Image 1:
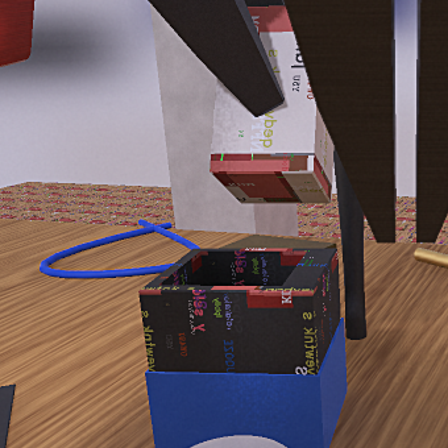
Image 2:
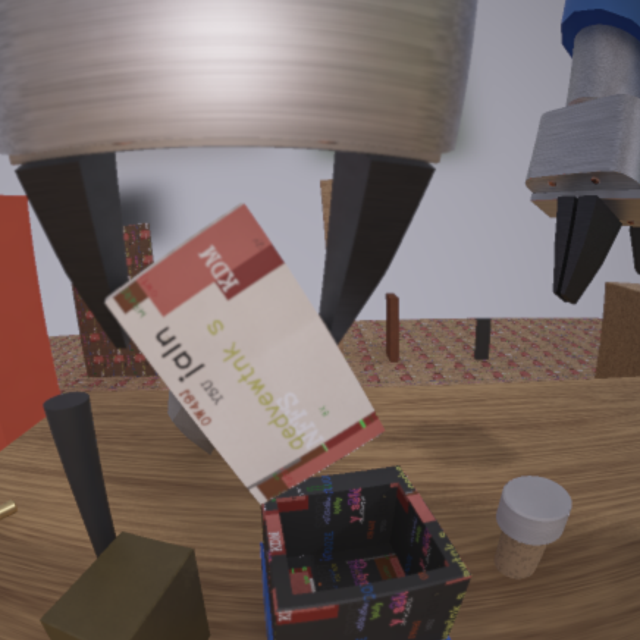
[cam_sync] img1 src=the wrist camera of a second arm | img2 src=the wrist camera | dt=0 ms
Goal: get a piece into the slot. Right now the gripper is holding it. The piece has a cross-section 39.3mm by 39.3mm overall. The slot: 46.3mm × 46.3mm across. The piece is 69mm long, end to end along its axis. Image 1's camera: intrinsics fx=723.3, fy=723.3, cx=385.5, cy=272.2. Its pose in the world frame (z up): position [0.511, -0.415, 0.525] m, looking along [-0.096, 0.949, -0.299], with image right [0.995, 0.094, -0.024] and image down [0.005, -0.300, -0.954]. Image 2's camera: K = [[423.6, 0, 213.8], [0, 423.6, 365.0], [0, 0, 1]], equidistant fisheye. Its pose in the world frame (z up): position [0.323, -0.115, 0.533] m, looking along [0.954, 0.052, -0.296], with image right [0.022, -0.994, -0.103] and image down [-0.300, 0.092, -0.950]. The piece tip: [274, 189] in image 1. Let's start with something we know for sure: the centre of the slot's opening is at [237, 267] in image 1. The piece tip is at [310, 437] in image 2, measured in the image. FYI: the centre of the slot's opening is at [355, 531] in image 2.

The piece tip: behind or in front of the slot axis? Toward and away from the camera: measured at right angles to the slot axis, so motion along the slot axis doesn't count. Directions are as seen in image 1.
behind
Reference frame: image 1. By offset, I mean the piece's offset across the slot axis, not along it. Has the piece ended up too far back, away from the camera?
Yes
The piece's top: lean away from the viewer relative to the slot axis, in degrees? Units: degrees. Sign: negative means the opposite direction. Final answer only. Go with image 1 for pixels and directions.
28
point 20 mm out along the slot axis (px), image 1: [233, 217]
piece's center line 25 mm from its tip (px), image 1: [277, 130]
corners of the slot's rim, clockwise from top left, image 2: [276, 498], [398, 482], [449, 565], [292, 594]
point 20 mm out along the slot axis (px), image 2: [359, 479]
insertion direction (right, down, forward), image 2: [0.10, 0.95, 0.30]
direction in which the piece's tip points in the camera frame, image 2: [0.57, 0.79, 0.23]
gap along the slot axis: 28.5 mm
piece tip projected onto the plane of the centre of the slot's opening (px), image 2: [310, 511]
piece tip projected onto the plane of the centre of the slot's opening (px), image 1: [279, 258]
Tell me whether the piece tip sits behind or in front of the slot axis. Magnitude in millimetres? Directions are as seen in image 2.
10.3 mm behind
